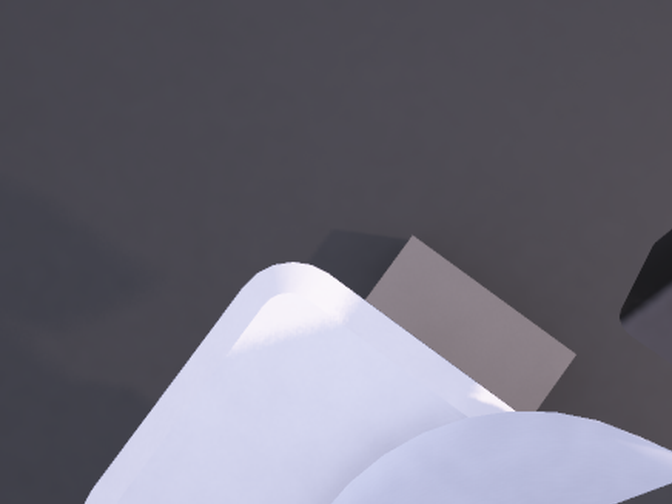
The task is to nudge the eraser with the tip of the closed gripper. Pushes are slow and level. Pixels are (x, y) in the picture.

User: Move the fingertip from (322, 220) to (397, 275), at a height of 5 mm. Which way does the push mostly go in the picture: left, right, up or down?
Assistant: right

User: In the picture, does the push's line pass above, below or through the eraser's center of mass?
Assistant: Through it

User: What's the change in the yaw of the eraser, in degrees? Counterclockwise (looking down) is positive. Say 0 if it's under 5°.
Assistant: 0
